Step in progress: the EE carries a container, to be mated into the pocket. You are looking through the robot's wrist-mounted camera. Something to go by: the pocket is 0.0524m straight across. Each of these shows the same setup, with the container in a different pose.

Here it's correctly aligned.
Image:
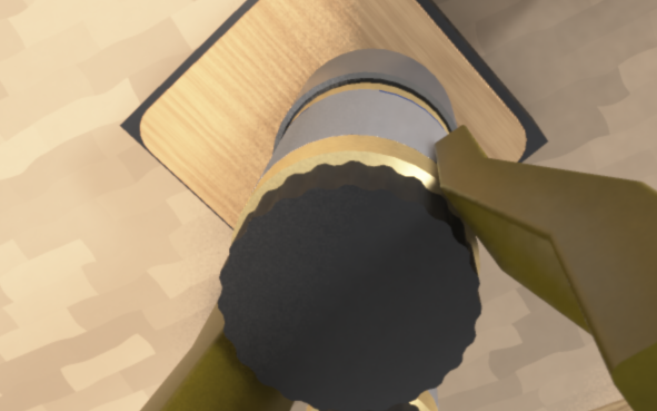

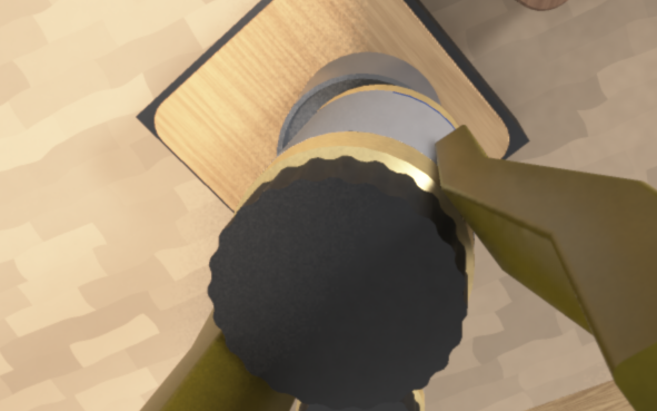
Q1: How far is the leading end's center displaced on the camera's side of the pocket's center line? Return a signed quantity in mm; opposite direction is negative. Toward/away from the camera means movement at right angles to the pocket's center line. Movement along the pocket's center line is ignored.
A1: +5

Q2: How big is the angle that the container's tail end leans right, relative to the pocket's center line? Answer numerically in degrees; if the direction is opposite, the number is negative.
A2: -6
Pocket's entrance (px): (363,159)
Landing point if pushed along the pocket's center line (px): (386,147)

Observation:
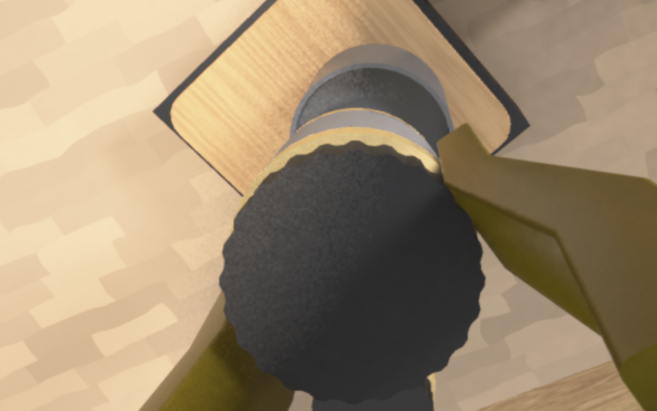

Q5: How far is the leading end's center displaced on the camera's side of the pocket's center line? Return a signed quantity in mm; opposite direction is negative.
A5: -5

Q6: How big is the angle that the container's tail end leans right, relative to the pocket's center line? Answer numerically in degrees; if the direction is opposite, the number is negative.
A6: +2
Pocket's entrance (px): (372,145)
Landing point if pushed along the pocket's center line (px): (363,157)

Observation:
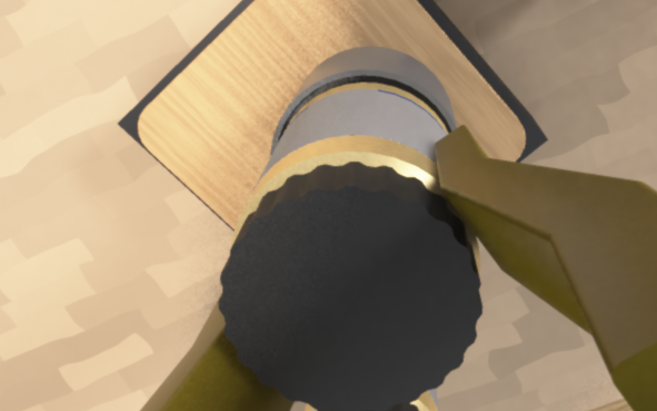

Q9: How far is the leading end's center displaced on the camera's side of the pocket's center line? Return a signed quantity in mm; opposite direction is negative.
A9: -1

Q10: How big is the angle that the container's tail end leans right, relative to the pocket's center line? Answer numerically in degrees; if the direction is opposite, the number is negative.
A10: 0
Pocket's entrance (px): (367,165)
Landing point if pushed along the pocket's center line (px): (367,167)

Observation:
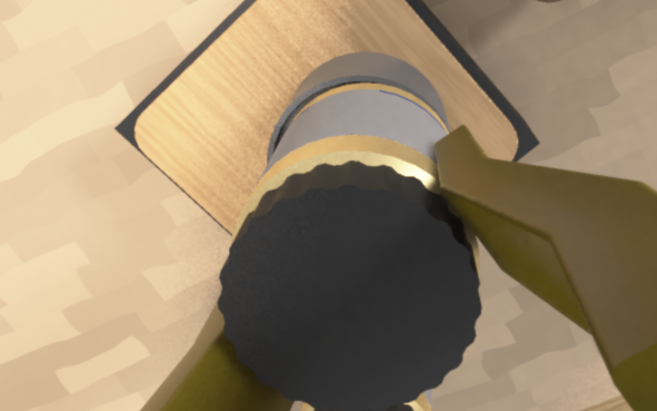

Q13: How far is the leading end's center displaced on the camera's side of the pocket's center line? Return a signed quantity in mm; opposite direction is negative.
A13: +2

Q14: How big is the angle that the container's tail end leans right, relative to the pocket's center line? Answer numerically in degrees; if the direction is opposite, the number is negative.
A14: -1
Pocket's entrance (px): (362,169)
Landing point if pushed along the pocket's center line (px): (368,165)

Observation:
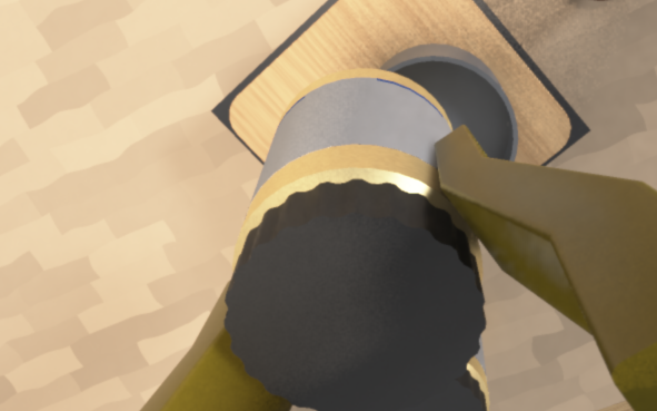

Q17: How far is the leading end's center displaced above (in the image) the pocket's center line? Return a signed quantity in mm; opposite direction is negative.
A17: +5

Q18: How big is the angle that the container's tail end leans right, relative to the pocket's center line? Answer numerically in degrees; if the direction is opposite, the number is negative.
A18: +4
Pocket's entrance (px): (433,140)
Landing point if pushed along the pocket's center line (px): (375,126)

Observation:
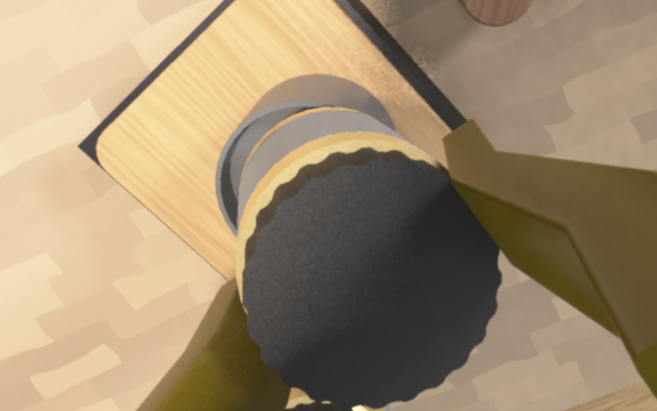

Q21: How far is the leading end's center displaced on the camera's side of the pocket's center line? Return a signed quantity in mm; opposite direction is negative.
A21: +5

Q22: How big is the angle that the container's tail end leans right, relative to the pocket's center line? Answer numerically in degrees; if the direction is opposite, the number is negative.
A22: +10
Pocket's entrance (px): (307,190)
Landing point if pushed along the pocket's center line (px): (332,183)

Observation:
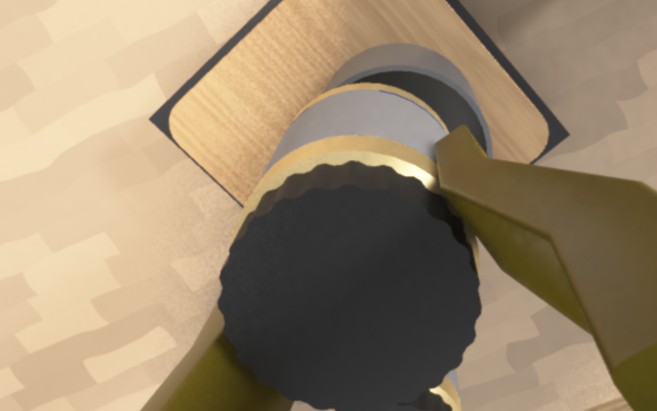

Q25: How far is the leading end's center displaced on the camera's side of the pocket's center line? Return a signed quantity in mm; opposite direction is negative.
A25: -2

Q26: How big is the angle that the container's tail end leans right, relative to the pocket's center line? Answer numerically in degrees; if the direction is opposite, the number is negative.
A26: 0
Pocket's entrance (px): (398,158)
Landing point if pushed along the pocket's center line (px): (369,162)
